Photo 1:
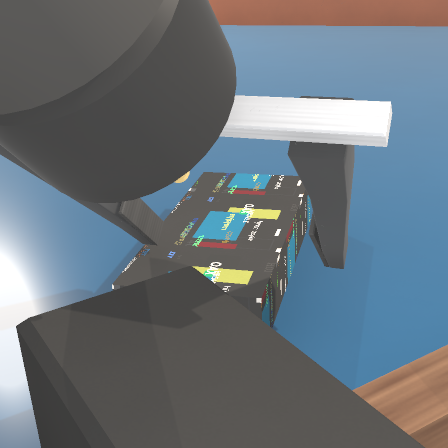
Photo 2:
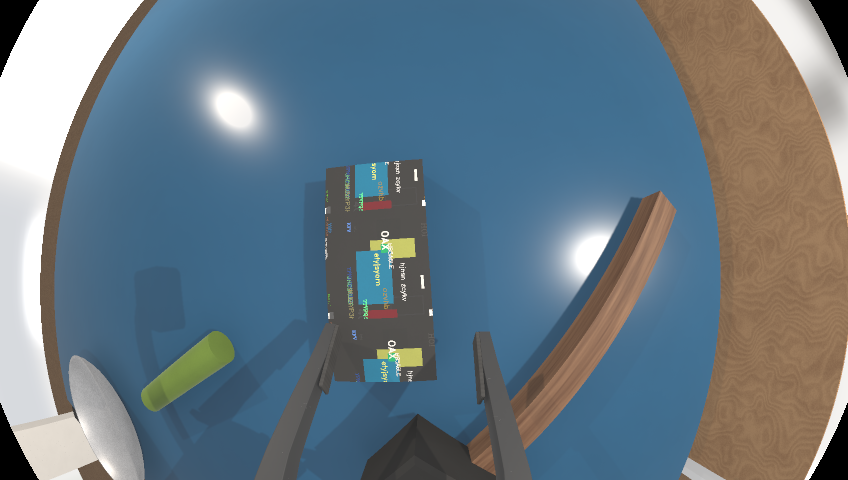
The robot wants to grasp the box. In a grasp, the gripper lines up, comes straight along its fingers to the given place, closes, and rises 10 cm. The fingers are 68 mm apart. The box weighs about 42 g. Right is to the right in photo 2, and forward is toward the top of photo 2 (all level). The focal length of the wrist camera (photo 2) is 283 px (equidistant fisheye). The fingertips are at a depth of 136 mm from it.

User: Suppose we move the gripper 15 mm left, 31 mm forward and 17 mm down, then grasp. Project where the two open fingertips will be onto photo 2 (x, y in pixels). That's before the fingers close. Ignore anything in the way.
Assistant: (324, 270) and (441, 276)

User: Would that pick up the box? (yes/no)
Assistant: yes
